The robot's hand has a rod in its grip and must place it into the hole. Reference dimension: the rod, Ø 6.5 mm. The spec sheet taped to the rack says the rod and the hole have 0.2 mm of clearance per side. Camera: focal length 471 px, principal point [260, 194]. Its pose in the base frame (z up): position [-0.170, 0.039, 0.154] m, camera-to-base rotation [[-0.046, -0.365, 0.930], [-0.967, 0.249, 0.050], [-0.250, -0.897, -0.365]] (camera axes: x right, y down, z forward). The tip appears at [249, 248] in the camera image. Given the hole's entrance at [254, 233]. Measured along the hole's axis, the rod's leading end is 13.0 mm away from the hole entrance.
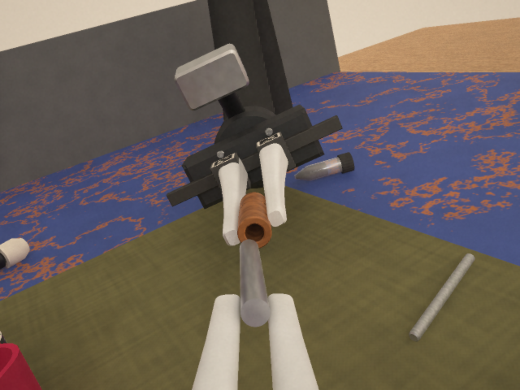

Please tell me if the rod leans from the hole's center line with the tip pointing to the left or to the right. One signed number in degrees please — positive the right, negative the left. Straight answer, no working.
-1.7
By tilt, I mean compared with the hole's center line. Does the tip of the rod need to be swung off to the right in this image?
Yes.
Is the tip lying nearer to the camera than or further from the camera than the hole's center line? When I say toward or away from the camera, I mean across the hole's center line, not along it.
Further
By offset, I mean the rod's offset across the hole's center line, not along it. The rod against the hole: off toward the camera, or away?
away
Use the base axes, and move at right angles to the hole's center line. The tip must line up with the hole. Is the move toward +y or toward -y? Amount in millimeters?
2.1 mm -y
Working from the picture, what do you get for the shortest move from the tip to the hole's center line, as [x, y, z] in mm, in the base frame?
[0.0, -2.1, 0.2]
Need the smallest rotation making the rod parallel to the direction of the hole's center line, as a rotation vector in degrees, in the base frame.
[0, -7, -4]
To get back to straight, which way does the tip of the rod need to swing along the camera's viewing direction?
Toward the camera
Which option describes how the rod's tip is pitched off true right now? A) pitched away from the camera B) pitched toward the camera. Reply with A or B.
A
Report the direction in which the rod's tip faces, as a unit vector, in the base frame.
[0.97, 0.06, -0.23]
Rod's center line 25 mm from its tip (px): [251, 270]
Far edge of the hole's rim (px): [254, 242]
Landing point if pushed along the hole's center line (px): [249, 235]
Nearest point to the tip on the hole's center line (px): [254, 246]
